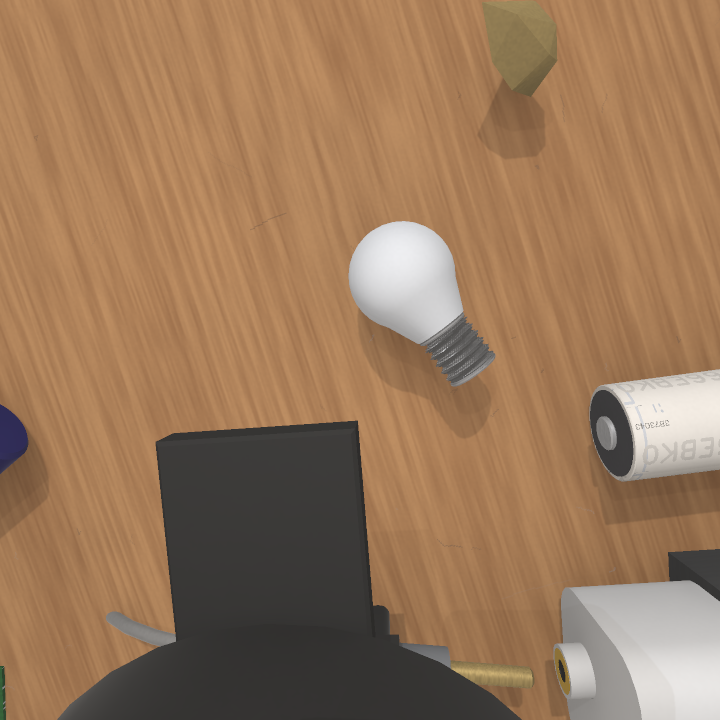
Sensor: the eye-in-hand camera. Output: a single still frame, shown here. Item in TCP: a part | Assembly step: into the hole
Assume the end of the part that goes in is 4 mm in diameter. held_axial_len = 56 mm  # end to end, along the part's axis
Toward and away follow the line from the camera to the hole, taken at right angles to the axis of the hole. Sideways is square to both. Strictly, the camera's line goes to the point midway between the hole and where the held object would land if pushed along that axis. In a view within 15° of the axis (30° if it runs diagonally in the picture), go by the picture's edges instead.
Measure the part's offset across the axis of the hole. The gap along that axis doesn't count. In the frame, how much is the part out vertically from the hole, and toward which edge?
1.0 mm, toward the bottom edge
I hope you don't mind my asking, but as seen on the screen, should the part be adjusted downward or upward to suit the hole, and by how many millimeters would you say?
Upward, 1.0 mm
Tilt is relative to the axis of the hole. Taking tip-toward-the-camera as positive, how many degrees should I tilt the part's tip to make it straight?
5 degrees
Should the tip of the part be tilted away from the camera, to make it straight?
No
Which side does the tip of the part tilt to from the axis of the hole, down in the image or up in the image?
down
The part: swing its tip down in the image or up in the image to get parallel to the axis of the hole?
up
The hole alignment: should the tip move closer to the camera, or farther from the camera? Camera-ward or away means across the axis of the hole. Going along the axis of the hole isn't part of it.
farther
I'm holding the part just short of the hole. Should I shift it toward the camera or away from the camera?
I should shift it away from the camera.
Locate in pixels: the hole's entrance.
(561, 670)
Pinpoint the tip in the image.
(532, 677)
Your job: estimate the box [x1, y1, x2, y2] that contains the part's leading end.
[530, 670, 534, 685]
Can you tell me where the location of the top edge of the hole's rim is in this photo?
(559, 659)
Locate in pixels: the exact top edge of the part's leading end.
(531, 670)
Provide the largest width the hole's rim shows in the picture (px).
24
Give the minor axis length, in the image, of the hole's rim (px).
5
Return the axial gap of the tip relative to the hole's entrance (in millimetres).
6.9
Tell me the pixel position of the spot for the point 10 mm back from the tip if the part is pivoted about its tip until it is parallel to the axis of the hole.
(484, 680)
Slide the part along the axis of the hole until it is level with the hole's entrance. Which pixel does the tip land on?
(565, 676)
